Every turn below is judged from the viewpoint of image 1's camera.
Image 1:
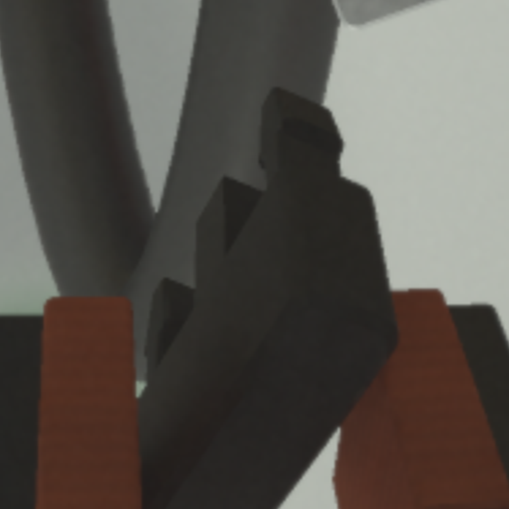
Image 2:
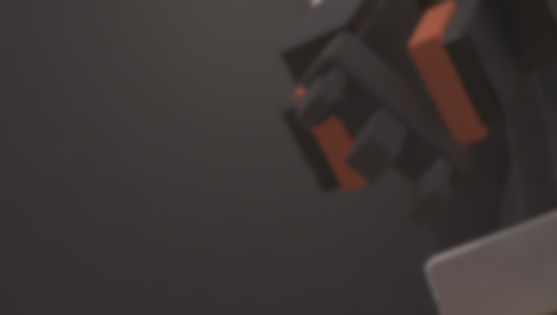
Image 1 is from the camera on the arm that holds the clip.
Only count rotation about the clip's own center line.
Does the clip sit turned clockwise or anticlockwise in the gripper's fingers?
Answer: clockwise

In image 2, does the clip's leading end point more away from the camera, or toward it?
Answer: toward
